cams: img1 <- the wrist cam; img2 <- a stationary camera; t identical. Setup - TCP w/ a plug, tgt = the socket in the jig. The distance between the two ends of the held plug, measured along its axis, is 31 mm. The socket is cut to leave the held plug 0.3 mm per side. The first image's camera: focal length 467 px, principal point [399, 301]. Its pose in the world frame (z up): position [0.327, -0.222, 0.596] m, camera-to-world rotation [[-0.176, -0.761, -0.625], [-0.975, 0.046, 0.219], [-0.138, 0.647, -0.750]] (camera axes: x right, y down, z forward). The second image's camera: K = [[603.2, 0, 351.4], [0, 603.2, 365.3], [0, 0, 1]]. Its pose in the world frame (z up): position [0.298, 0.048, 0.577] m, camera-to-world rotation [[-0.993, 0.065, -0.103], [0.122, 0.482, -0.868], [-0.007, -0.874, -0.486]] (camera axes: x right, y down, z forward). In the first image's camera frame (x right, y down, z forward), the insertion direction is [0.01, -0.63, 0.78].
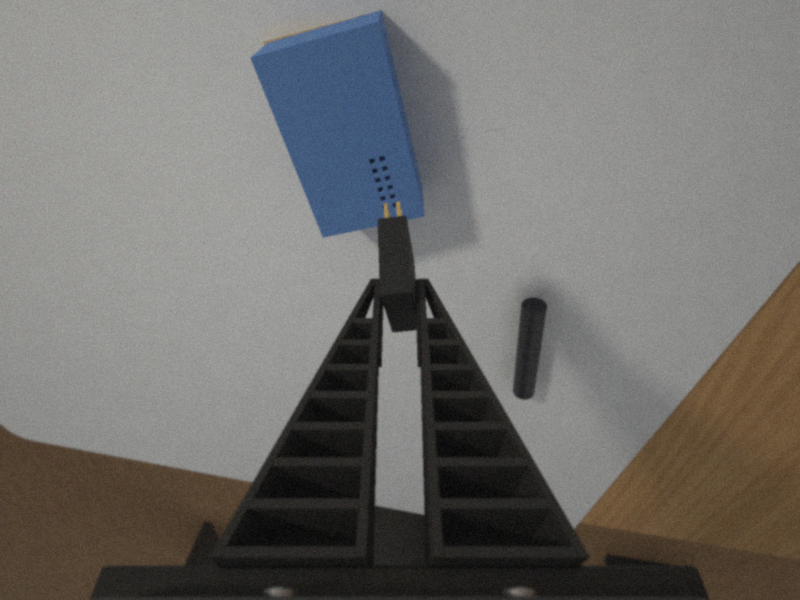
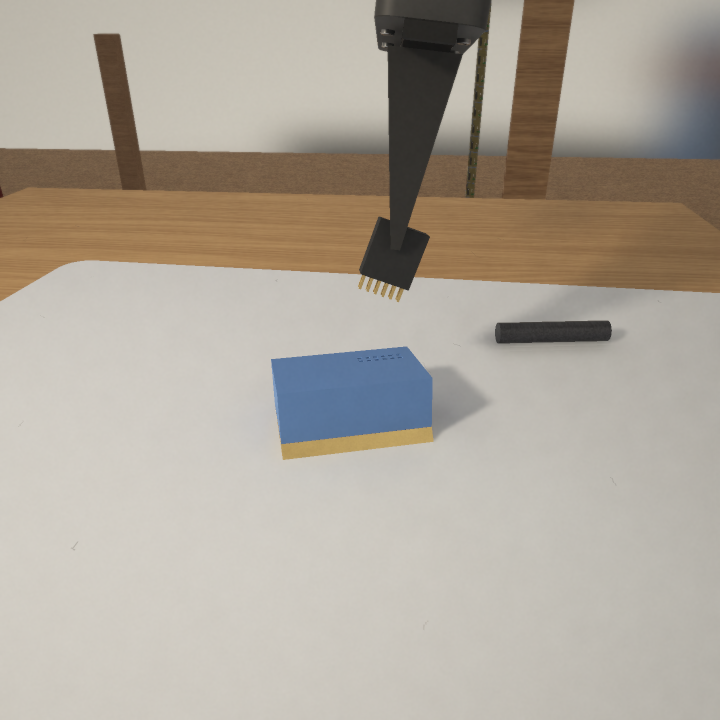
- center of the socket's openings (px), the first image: [384, 184]
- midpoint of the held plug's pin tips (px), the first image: [396, 223]
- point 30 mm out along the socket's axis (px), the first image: [380, 228]
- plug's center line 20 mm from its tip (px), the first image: [399, 280]
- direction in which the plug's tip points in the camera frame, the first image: [-0.05, -0.87, 0.49]
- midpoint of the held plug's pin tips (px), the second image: [378, 294]
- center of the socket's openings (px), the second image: [380, 357]
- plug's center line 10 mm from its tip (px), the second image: [386, 272]
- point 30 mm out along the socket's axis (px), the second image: [379, 291]
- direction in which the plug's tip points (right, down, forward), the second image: [-0.34, 0.89, 0.31]
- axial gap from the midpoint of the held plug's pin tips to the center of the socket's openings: 28 mm
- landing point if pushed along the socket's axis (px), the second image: [379, 354]
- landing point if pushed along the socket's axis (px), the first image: [397, 183]
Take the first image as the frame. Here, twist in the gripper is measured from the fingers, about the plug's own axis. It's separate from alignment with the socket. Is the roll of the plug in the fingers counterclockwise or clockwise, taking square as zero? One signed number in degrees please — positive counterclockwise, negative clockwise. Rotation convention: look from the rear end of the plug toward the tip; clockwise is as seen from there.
7
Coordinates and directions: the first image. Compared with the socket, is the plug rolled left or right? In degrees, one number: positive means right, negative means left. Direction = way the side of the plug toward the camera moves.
6
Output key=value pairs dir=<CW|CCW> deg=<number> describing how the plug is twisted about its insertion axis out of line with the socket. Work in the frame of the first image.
dir=CW deg=6
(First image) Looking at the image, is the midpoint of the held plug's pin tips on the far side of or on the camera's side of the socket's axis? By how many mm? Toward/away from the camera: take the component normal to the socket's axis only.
1 mm to the camera's side
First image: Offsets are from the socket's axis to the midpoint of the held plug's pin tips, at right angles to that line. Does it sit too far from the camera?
No.
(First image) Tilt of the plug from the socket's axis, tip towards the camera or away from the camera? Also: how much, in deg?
21° towards
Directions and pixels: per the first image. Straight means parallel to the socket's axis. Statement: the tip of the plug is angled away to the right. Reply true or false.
false
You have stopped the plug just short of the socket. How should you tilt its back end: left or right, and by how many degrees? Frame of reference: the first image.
Left, 5°
